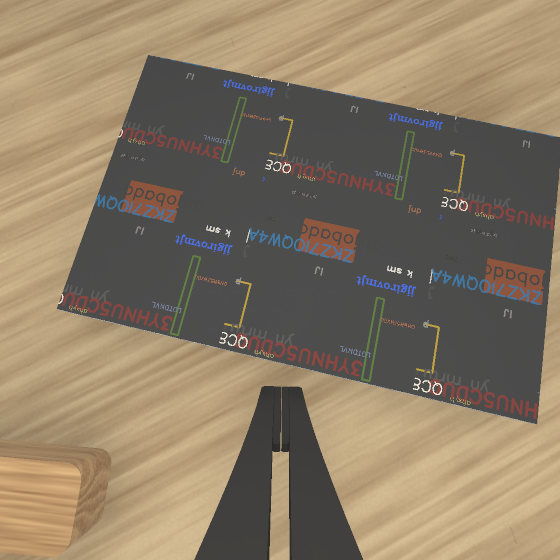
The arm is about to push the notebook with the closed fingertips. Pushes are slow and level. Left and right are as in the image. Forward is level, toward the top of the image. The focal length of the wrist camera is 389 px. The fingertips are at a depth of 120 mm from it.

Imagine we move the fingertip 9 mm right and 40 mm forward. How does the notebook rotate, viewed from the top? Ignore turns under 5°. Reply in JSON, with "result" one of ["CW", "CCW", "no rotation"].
{"result": "no rotation"}

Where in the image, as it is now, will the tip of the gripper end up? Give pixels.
(307, 263)

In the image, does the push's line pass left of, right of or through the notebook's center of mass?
Through it
